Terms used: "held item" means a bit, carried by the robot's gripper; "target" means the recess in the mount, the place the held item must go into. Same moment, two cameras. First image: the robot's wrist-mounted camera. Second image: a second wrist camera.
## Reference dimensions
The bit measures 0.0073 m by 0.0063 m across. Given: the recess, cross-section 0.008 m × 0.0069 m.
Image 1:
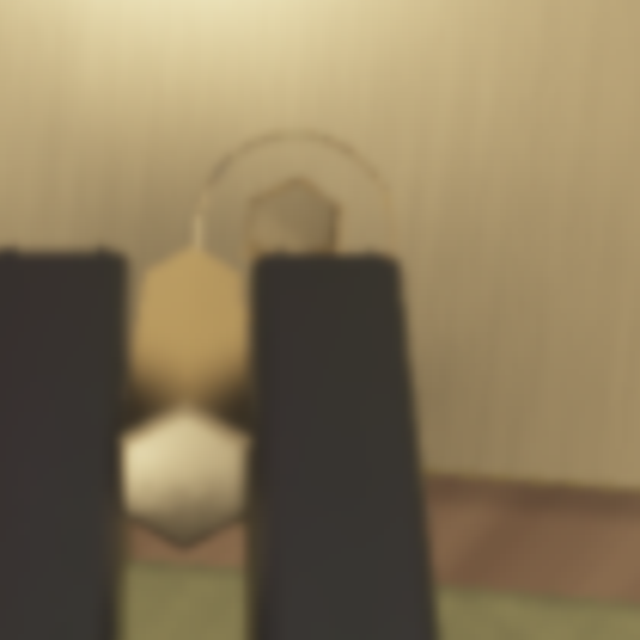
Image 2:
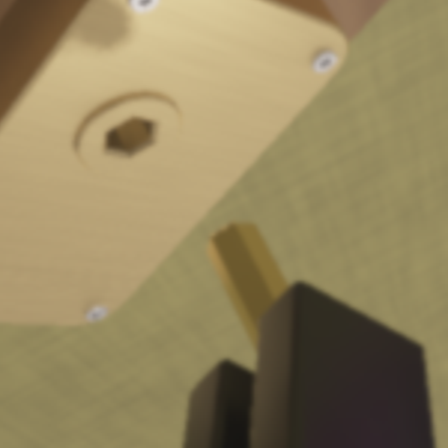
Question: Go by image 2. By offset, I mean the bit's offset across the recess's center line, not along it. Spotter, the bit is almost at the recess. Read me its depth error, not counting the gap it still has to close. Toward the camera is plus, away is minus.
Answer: +5 mm

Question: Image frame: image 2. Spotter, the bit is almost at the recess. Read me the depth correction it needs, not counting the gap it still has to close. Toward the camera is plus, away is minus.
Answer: -5 mm

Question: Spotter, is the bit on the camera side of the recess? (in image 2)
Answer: Yes

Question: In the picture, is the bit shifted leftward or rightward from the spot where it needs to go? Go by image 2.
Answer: It's shifted rightward.

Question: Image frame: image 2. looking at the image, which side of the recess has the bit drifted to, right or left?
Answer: right
